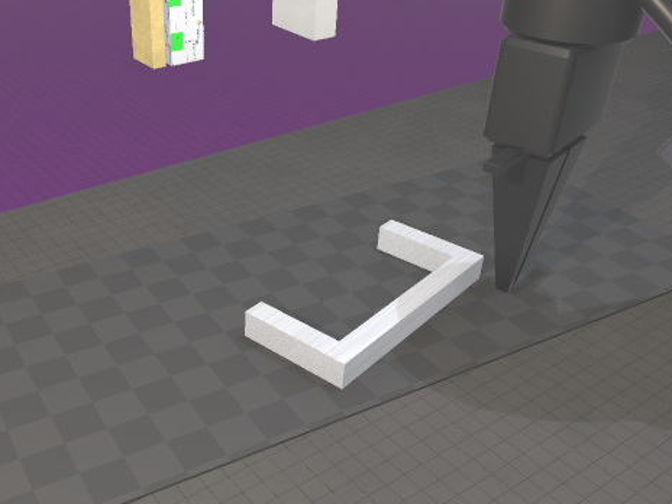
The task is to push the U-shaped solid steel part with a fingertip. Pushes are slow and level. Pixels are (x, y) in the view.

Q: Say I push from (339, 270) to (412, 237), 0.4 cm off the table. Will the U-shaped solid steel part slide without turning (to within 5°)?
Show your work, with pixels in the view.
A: In the view, it goes mostly right.
The center of mass is at (387, 302). Projected to the push's height, it's at (386, 308).
The push's line passes above the center of mass.
Pushing right, above the center of mass, turns it clockwise.
Answer: No
